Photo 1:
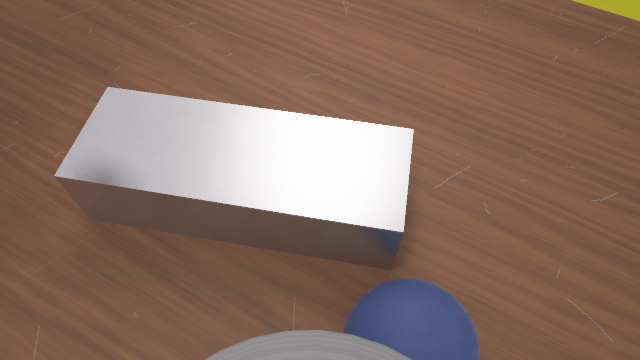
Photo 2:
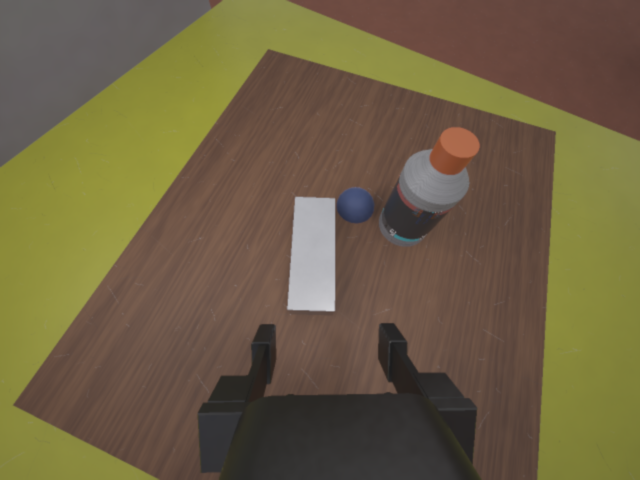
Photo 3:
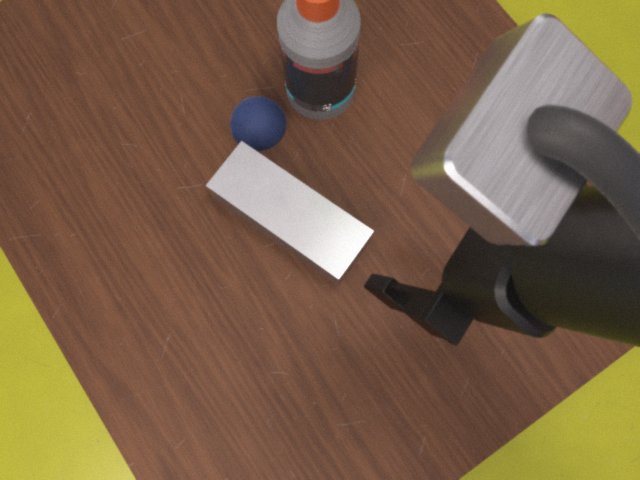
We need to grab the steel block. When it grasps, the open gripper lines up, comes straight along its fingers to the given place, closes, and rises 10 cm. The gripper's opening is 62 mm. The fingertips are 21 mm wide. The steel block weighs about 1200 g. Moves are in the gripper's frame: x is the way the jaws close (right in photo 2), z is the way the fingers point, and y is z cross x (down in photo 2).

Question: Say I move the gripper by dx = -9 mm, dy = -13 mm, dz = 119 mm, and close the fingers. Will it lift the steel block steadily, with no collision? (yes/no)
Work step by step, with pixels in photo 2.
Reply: Open fingertips: (281, 273) and (342, 273)
Their height above the table: 11 mm
Way in: clear.
The fingers overlap it by 28 mm from their tips.
Width at the pads: 43 mm
Once gripped, the pads press on it head-on.
Weight: about 1200 g
Center of mass: (313, 254)
That's more twist than the pads can resist.
Answer: no

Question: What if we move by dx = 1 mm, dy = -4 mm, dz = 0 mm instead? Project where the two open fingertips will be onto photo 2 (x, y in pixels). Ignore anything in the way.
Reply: (277, 336) and (379, 335)

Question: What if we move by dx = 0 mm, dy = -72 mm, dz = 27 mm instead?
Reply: (279, 220) and (371, 220)

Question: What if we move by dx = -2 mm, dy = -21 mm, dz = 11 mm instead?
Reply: (274, 303) and (372, 302)

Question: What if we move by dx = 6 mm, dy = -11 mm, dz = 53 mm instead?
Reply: (292, 295) and (370, 295)

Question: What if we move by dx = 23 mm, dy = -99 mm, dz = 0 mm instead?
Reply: (314, 176) and (423, 177)

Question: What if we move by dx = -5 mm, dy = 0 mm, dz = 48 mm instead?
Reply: (276, 312) and (356, 312)

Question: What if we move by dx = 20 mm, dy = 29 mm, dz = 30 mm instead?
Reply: (309, 359) and (393, 358)
